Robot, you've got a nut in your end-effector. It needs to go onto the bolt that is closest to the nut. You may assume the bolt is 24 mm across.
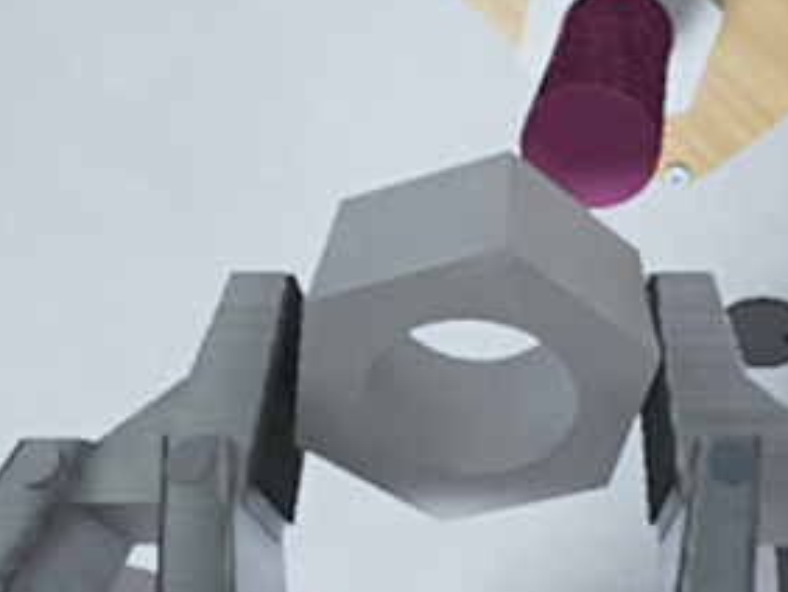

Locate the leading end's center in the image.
(478, 291)
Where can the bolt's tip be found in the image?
(588, 152)
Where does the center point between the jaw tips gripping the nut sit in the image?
(475, 306)
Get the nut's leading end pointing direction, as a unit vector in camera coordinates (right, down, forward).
[0.00, -0.56, 0.83]
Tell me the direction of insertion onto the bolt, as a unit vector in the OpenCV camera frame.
[0.18, -0.57, 0.80]
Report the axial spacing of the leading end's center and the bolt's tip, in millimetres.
33.1 mm
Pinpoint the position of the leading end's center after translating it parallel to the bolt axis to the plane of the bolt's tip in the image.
(523, 166)
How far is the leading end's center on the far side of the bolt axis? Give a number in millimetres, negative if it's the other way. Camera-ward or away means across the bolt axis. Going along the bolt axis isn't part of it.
6.2
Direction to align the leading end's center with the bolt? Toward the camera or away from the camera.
Toward
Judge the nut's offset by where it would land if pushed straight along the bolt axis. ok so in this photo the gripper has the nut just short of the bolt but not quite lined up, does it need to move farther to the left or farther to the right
farther to the right
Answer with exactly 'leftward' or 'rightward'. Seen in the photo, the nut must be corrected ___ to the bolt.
rightward
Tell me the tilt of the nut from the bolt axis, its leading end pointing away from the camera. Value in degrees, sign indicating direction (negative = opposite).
4
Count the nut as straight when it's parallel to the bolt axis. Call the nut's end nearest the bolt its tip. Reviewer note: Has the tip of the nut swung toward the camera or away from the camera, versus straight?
The tip has swung 4° away from the camera.
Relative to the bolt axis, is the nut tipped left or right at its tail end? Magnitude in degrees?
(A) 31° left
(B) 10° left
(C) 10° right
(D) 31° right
C
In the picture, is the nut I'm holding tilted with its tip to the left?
Yes
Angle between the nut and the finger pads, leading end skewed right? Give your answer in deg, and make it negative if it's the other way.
0
